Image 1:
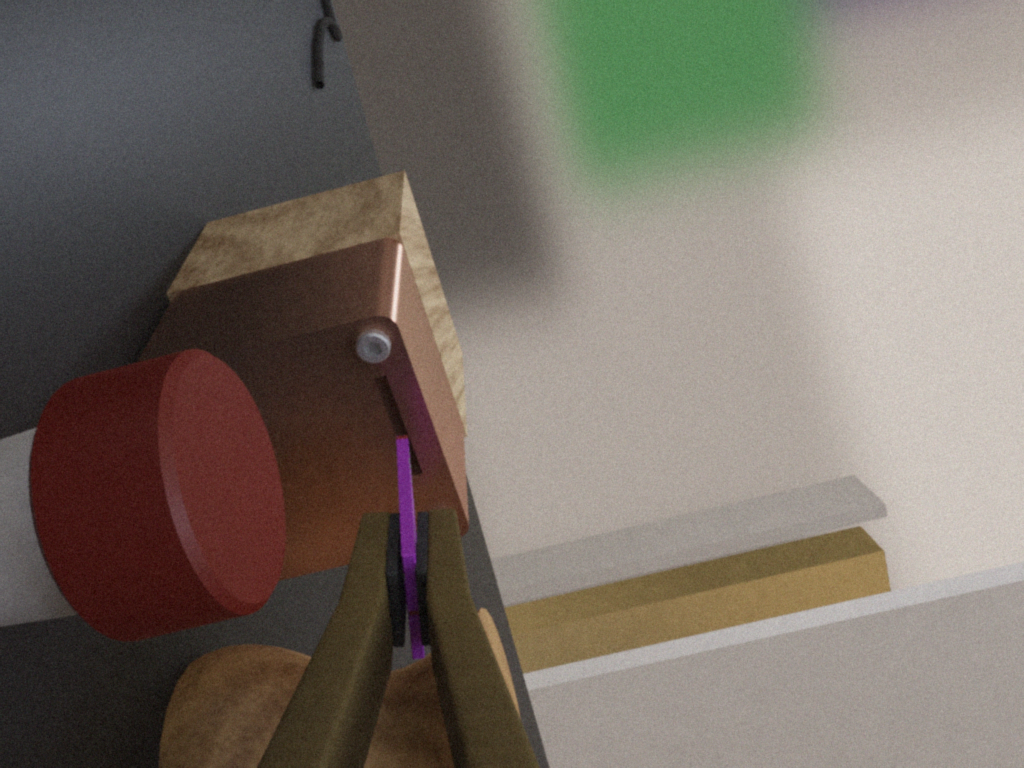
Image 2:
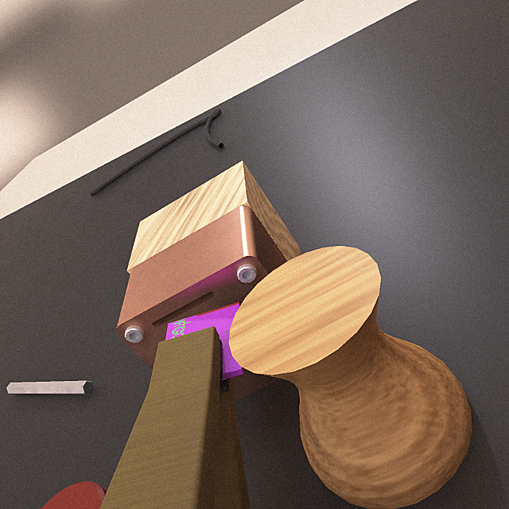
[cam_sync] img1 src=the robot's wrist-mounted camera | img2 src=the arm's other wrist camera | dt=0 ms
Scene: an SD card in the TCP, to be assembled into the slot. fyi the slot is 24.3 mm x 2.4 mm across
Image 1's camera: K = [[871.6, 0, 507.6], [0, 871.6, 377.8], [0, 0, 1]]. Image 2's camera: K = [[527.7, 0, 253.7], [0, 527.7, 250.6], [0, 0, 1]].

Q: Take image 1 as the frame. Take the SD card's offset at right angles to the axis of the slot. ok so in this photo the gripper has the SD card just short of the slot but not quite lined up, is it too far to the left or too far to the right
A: too far to the right
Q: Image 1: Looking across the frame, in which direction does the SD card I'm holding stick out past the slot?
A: To the right.
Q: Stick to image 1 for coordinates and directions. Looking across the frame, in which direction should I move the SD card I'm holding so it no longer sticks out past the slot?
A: To the left.
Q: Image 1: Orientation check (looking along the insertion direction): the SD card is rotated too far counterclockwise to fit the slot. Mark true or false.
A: False
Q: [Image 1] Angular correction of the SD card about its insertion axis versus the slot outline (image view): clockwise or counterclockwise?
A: counterclockwise
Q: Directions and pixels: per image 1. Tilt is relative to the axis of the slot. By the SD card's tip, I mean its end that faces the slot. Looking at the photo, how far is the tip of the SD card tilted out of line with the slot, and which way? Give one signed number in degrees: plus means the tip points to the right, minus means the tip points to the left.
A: -3°
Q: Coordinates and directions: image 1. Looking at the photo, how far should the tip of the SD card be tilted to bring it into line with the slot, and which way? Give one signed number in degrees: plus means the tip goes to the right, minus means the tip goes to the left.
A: 3°
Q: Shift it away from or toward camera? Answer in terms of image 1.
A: Toward
